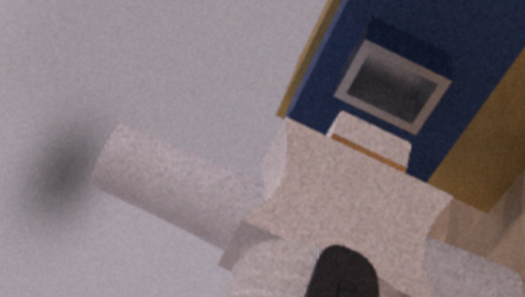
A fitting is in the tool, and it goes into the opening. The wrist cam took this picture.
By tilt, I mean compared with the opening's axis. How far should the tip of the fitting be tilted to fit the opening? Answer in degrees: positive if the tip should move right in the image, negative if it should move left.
-3°
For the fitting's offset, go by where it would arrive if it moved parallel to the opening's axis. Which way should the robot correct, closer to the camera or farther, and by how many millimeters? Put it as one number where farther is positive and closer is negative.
+1.8 mm
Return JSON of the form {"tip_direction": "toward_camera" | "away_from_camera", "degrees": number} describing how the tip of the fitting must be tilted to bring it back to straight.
{"tip_direction": "away_from_camera", "degrees": 9}
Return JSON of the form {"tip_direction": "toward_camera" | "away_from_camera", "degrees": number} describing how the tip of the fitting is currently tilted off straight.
{"tip_direction": "toward_camera", "degrees": 9}
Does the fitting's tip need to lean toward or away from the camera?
It needs to lean away from the camera.
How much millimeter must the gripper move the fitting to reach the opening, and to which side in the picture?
3.6 mm to the right
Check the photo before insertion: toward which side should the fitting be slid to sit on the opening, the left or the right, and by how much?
The right, 3.6 mm
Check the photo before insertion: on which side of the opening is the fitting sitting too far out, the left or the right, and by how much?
The left, 3.6 mm
